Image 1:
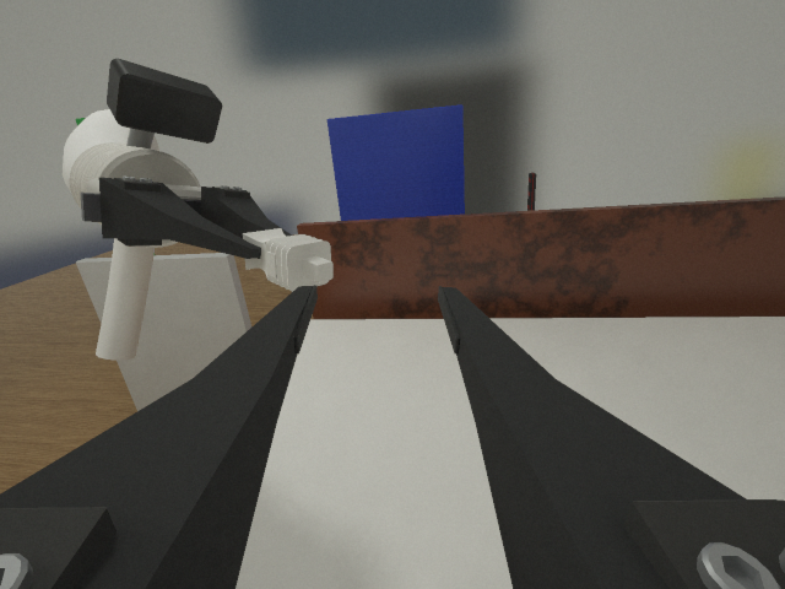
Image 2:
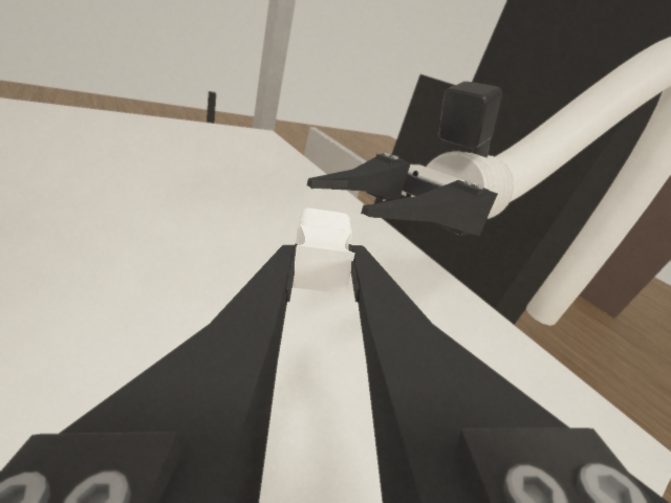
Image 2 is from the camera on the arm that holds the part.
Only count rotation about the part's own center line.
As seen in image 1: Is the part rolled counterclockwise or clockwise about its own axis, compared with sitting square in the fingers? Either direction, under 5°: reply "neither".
Counterclockwise
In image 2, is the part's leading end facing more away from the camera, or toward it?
Away
